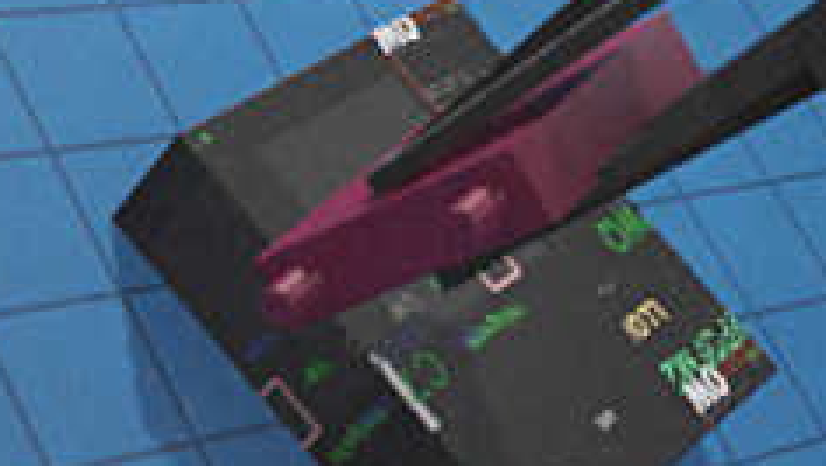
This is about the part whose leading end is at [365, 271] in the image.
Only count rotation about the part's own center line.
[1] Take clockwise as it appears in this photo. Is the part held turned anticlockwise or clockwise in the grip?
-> Clockwise
